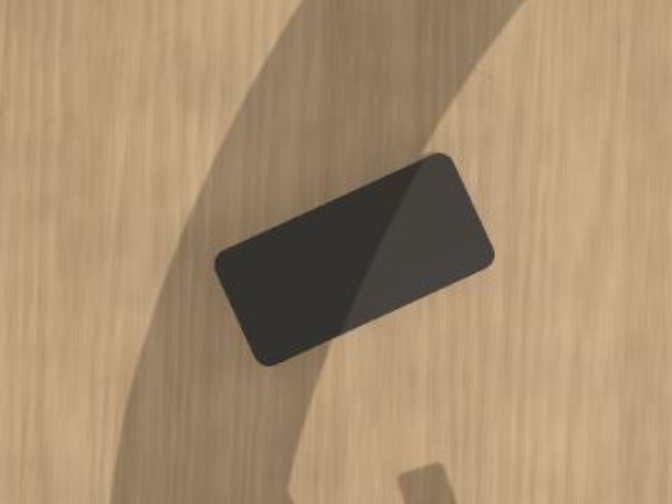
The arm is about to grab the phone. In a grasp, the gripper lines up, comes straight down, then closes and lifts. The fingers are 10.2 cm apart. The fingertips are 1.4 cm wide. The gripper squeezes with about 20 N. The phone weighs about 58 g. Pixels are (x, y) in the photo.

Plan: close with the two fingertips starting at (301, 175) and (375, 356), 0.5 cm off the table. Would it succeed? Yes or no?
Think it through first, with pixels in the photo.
Way in: clear.
The fingers overlap it by 0.3 cm from their tips.
Width at the pads: 6.5 cm
Once gripped, the pads press on it head-on.
Weight: about 58 g
Center of mass: (353, 259), 0.9 cm horizontally from the middle of where it's gripped
The pads can hold that.
Answer: Yes
